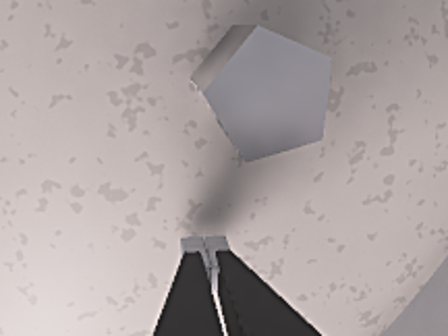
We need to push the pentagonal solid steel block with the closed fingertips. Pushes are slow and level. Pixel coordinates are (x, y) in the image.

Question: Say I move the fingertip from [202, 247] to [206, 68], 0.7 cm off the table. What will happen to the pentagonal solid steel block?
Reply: It slides, and turns clockwise by about 45° (seen from above).
